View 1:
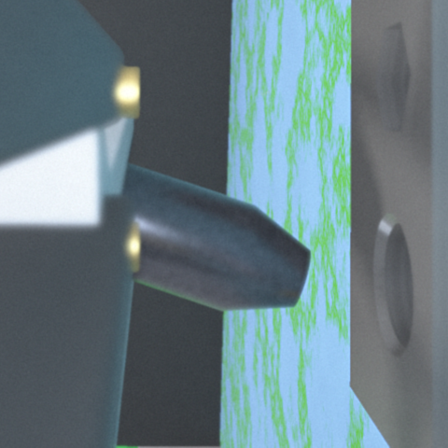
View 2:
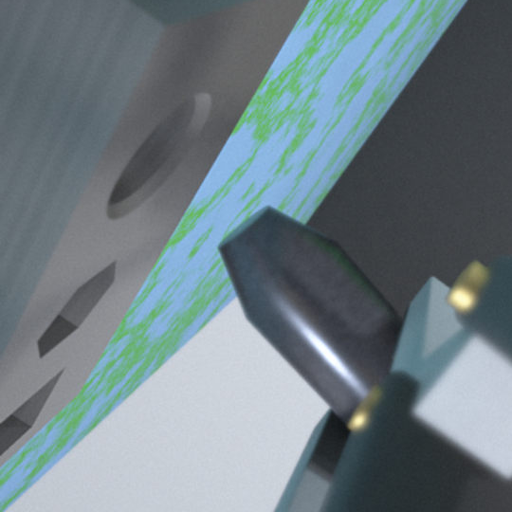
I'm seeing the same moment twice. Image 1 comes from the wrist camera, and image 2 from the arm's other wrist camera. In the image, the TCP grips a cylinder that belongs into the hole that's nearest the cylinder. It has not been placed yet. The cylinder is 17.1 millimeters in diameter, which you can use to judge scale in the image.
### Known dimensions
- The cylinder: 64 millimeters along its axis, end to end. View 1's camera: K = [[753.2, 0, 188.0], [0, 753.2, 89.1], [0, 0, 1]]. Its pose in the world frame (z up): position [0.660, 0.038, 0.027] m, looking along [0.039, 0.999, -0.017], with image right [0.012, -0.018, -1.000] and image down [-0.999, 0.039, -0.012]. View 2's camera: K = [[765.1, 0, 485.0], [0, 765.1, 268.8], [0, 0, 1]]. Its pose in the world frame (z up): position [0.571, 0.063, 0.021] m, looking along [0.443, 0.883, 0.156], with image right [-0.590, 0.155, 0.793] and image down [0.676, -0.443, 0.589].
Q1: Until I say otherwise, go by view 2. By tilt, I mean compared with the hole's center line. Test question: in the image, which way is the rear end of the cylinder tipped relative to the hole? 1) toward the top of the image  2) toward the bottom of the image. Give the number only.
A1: 2
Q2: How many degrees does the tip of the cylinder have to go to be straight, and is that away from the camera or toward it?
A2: 12°, away from the camera
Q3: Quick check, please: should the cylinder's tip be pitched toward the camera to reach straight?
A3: No
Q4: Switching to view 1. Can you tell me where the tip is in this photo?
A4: (301, 278)
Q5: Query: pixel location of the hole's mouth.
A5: (391, 283)
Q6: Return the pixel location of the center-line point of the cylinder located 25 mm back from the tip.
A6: (149, 227)
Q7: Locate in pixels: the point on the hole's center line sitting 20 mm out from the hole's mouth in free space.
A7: (265, 282)
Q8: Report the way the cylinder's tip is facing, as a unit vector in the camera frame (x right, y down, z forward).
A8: [0.95, 0.31, -0.04]
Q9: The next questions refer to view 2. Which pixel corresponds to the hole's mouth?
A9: (161, 156)
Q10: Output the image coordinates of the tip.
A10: (243, 225)
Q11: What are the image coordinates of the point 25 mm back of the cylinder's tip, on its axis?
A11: (356, 350)
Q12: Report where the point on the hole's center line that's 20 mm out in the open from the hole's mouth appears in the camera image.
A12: (280, 242)
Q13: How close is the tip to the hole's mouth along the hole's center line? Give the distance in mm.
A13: 14.5 mm
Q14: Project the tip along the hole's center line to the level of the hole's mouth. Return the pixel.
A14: (155, 163)
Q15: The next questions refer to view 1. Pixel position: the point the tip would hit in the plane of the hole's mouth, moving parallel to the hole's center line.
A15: (393, 278)
